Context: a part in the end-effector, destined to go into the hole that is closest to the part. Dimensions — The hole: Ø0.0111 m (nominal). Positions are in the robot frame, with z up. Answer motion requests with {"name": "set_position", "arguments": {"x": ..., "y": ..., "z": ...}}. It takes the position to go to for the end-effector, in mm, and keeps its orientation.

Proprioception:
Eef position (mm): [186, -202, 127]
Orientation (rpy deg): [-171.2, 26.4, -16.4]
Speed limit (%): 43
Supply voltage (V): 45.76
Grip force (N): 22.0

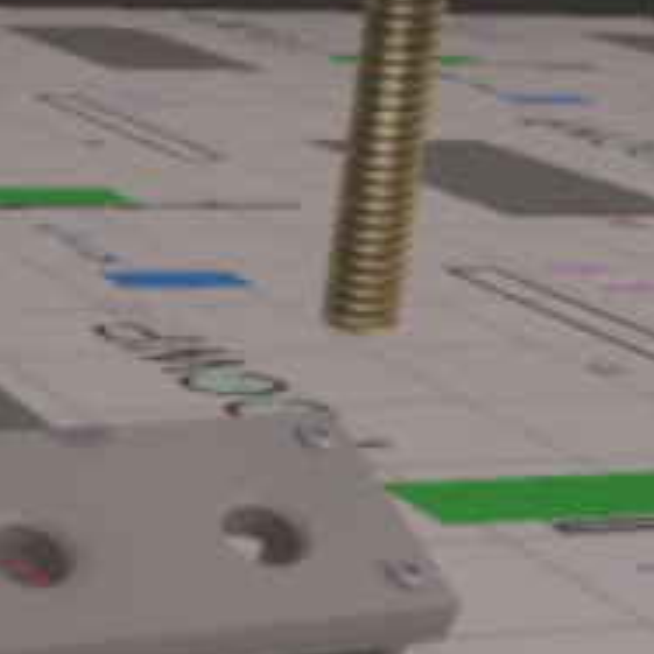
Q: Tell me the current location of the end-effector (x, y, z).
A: [186, -202, 127]

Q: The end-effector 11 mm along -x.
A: {"name": "set_position", "arguments": {"x": 175, "y": -202, "z": 127}}
